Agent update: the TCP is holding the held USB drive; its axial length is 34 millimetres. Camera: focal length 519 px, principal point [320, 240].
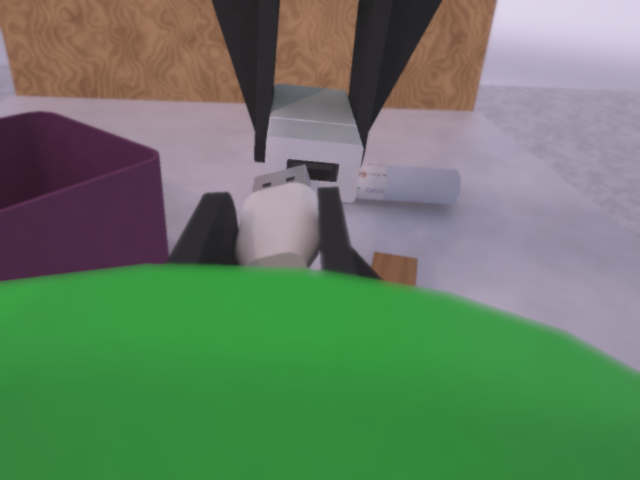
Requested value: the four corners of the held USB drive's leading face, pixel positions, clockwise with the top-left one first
[254, 176], [305, 163], [310, 181], [260, 193]
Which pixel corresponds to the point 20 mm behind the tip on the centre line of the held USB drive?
[279, 225]
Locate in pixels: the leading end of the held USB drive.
[282, 179]
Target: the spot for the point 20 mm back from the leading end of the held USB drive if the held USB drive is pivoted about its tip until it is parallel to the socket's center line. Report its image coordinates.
[279, 222]
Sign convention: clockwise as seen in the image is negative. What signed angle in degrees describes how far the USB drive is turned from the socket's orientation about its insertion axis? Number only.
21
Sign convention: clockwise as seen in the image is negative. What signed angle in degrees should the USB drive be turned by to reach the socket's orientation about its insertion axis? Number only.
-21
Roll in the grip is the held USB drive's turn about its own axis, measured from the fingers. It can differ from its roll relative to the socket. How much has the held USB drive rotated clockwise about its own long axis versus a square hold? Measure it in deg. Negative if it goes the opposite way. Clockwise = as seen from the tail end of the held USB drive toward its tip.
-12
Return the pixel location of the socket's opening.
[312, 170]
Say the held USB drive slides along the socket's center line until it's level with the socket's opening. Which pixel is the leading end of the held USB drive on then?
[283, 169]
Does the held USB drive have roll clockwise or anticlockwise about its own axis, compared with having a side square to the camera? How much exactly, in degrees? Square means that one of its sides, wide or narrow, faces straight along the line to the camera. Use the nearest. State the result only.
anticlockwise, 20 degrees
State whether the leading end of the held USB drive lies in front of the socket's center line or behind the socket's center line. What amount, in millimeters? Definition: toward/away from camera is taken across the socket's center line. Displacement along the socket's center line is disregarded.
in front, 0.3 mm
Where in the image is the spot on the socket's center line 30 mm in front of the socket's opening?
[316, 235]
